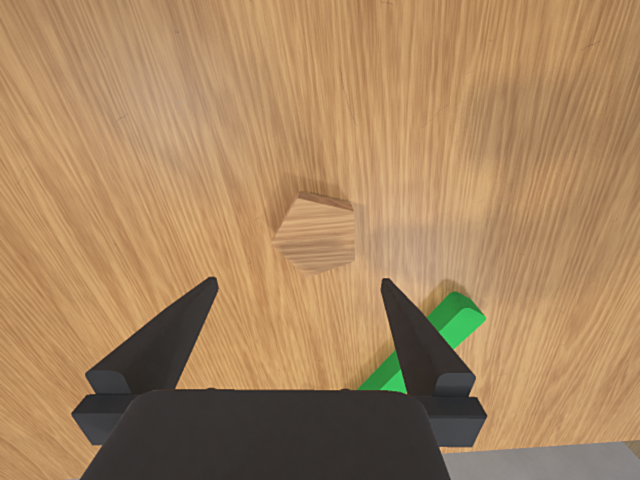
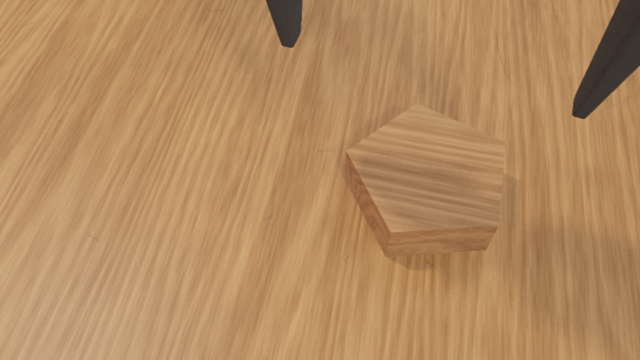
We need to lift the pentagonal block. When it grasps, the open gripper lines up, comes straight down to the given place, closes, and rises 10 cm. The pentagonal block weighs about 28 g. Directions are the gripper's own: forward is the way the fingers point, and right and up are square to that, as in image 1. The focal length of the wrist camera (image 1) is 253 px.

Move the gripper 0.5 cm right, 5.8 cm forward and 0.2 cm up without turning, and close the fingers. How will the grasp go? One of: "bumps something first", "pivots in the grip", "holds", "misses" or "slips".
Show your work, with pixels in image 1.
Open fingertips: (253, 233) and (371, 234)
Their height above the table: 0.9 cm
Way in: clear.
The fingers overlap it by 0.9 cm from their tips.
Width at the pads: 5.8 cm
Once gripped, the pads press on it head-on.
Weight: about 28 g
Center of mass: (316, 234), 0.3 cm horizontally from the middle of where it's gripped
The pads can hold that.
Answer: holds

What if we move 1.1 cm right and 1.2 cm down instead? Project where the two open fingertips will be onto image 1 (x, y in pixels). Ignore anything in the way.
(241, 301) and (398, 303)

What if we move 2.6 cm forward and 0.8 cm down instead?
(235, 270) and (370, 271)

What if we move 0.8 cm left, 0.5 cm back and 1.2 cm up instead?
(193, 269) and (369, 270)
